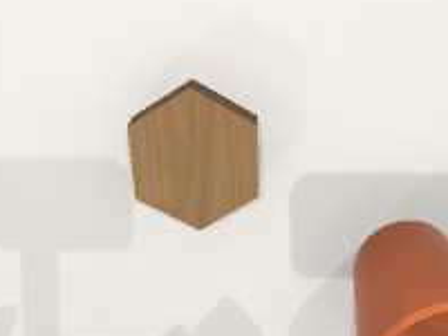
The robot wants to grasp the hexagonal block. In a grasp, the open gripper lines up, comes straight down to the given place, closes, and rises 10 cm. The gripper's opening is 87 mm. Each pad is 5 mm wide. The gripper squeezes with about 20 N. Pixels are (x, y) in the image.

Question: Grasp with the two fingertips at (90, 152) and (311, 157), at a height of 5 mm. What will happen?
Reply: It's held firmly, and lifts cleanly.
